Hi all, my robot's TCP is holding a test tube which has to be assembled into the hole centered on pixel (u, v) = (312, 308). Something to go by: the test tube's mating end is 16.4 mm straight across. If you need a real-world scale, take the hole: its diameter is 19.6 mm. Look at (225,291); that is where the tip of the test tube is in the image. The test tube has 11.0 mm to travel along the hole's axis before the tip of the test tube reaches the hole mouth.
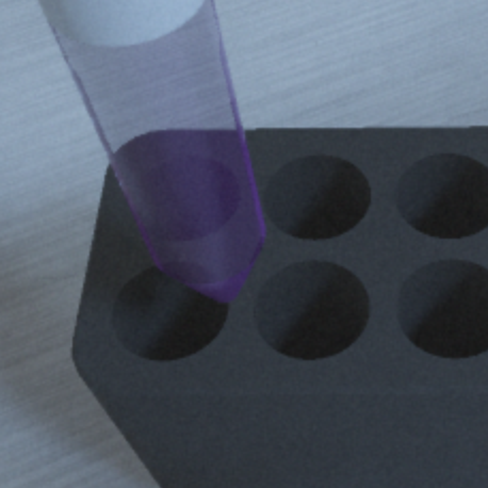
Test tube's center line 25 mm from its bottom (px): (191,188)
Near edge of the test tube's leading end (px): (227,302)
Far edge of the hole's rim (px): (299,262)
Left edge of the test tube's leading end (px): (212,294)
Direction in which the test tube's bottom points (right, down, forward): [0.01, 0.48, 0.88]
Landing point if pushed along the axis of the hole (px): (237,327)
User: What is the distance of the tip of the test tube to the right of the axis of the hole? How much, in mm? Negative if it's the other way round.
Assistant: -12.8
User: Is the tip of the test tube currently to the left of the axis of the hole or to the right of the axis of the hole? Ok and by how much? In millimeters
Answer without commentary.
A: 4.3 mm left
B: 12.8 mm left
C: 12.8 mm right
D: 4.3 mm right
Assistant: B
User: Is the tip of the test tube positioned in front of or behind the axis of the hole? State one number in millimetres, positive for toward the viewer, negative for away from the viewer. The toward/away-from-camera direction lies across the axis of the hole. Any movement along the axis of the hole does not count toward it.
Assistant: +0.1
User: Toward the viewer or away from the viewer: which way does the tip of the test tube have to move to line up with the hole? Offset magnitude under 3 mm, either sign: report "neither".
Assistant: neither
